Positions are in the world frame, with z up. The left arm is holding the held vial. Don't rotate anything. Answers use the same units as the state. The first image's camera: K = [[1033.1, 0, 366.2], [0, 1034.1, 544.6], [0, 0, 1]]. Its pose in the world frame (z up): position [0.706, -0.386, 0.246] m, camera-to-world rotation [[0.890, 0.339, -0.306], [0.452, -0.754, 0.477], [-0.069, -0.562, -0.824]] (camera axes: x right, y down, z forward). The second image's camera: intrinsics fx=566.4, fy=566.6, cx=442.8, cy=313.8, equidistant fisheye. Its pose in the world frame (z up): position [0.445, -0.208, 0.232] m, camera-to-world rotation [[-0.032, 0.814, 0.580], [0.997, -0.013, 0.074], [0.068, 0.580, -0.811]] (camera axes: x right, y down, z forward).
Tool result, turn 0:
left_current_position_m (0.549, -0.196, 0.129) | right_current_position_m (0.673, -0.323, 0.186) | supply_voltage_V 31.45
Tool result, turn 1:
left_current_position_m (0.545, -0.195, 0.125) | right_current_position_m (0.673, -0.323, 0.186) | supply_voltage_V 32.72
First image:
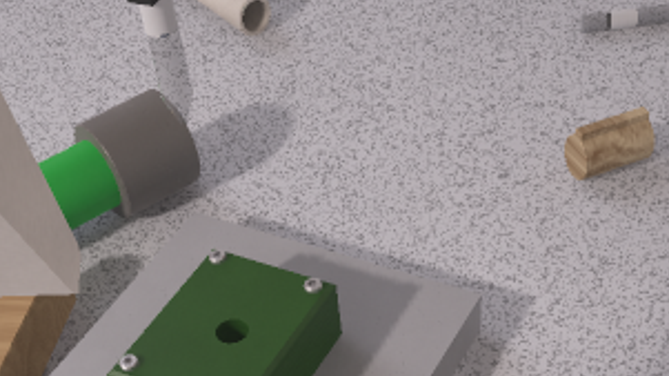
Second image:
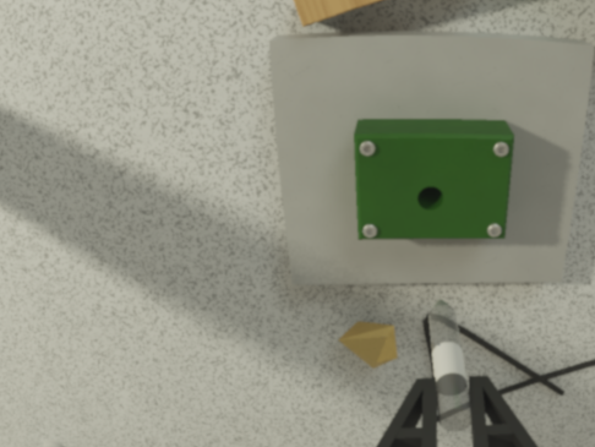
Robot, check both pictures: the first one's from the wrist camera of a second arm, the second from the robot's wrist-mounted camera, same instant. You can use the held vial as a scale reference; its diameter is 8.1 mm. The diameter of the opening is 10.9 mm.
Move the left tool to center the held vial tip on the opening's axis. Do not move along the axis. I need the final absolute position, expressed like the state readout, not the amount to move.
(0.544, -0.194, 0.125)
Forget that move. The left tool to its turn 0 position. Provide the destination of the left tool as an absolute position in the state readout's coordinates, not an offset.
(0.549, -0.196, 0.129)
